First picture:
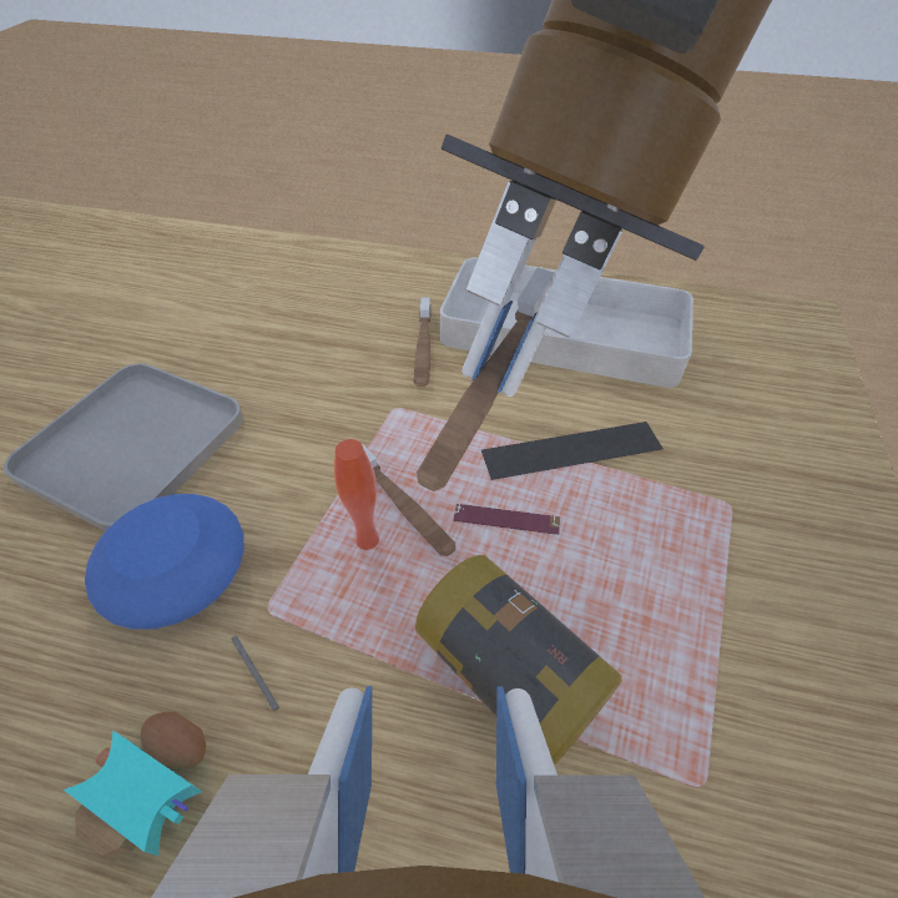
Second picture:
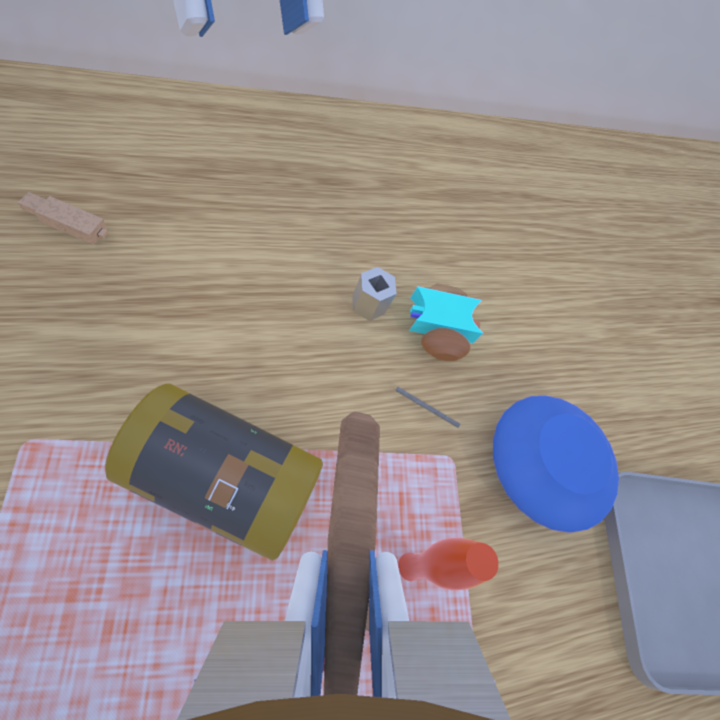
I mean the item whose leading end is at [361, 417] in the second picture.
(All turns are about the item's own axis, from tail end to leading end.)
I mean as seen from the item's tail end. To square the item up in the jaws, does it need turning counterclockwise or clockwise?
Counterclockwise
